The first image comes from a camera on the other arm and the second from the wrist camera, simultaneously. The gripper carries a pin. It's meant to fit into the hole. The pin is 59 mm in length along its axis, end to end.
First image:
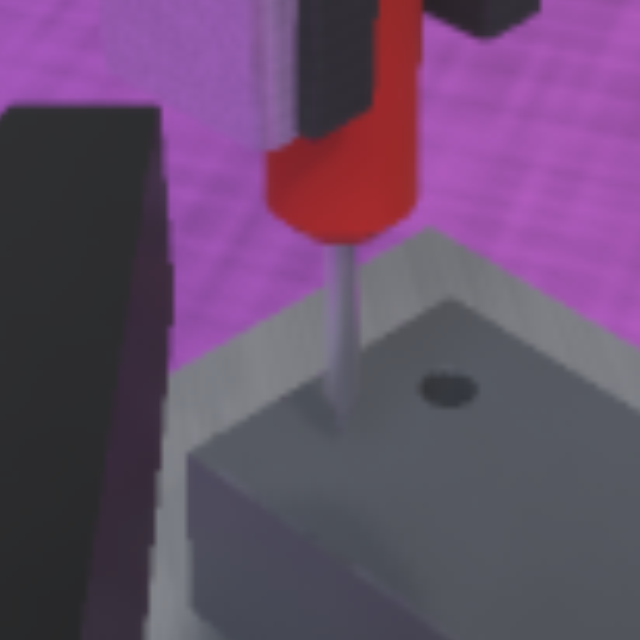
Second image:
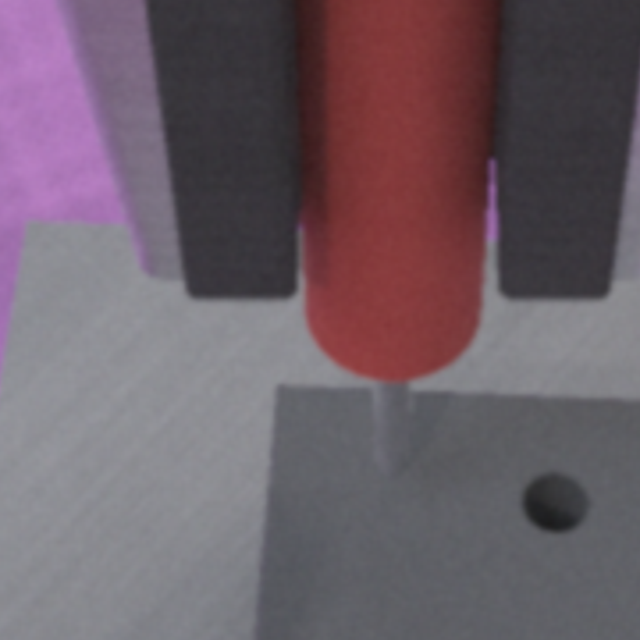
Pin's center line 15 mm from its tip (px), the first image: x=342, y=246
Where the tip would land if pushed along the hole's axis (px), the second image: x=390, y=491
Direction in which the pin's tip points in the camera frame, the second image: [-0.01, 0.64, 0.77]
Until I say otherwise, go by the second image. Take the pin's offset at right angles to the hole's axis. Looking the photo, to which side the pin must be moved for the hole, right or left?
Right
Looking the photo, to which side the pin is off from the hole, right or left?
Left
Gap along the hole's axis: 1.5 mm
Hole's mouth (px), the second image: x=555, y=501
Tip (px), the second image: x=390, y=479
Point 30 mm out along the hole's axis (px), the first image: x=473, y=16
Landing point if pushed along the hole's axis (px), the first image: x=342, y=450
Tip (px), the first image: x=343, y=433
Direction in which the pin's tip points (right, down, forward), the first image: [0.01, 0.82, 0.57]
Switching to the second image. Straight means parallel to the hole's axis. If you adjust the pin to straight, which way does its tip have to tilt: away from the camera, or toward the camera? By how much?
Away from the camera, 3 degrees
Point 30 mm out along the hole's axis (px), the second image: x=587, y=240
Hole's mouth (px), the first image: x=447, y=387
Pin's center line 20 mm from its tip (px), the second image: x=393, y=295
